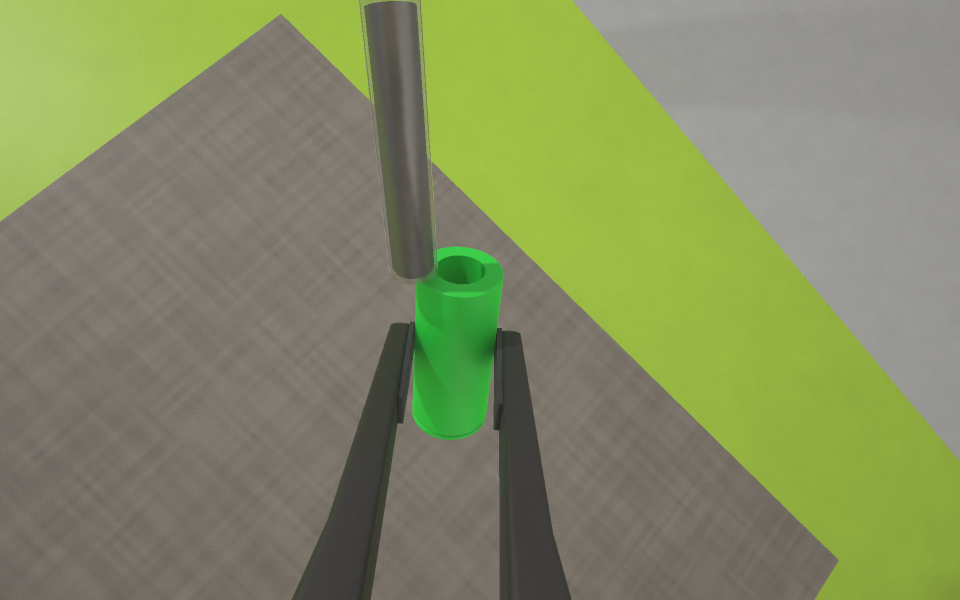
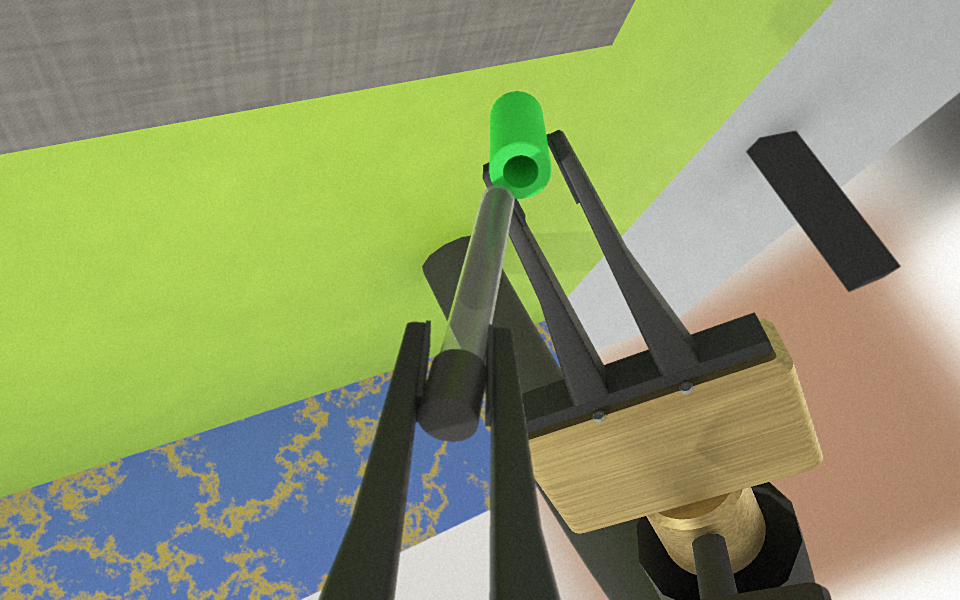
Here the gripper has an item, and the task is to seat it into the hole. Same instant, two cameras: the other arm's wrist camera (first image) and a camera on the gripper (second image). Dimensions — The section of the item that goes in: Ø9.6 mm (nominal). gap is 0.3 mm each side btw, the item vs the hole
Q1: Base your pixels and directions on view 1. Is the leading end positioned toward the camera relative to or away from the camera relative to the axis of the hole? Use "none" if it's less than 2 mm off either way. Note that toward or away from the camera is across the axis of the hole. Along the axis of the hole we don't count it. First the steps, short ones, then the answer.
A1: View 1: leading end at (413, 272), hole at (460, 269)
View 2: leading end at (498, 198), hole at (520, 171)
Let g be the gap along the axis, d the offset away from view 1's camera, and s the offset to the right in view 1
s ≈ -9.2 mm
In view 1 it looks -1.3 mm out along the axis: 0.82 g + 0.57 d + 0.02 s = -1.3
In view 2 it looks 6.9 mm out along the axis: 0.43 g - 0.83 d - 0.36 s = 6.9
Solving: g = 1.2 mm, d = -3.7 mm
So: Toward
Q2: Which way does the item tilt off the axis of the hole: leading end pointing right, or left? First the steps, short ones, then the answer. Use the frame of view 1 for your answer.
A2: Leading end at (413, 272)
30 mm back along its center line: (400, 123)
If it were straight, that would be at (417, 127)
The difference has a component of 17.7 px left
At about 5.92 px/mm, that's 17.7 / 5.92 = 3.0 mm
Its rear end leans asin(3.0 / 30) = 6° that way, so its leading end points right
So: Right
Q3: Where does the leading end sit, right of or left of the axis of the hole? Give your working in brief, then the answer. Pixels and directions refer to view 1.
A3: Leading end at (413, 272), hole at (460, 269)
Gap along the axis ≈ 1.2 mm
Pushed straight in, it lands at (413, 277)
Its miss has a component of 46.2 px left
Scale that way ≈ 5.01 px/mm
Offset = 46.2 / 5.01 = 9.2 mm
So: Left
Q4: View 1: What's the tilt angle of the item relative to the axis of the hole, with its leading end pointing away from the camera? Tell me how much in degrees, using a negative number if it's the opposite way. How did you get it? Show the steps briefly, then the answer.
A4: Leading end at (413, 272)
30 mm back along its center line: (400, 123)
If it were straight, that would be at (417, 127)
The difference has a component of 3.9 px away from the camera
At about 2.37 px/mm, that's 3.9 / 2.37 = 1.6 mm
Its rear end leans asin(1.6 / 30) = 3° that way, so its leading end points toward the camera
So: -3
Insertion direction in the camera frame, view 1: [-0.08, 0.79, 0.60]
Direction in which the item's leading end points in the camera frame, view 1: [0.02, 0.83, 0.56]
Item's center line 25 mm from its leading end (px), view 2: (488, 243)
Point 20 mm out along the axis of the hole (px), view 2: (523, 205)
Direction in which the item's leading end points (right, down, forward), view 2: [0.13, -0.59, 0.80]
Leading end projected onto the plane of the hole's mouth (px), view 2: (498, 196)
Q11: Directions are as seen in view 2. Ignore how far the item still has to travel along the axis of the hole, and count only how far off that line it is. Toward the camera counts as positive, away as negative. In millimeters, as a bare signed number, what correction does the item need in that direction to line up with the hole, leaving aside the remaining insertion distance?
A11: 7.3
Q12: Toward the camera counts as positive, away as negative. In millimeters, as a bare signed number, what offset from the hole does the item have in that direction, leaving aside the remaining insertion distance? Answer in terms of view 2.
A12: -7.3
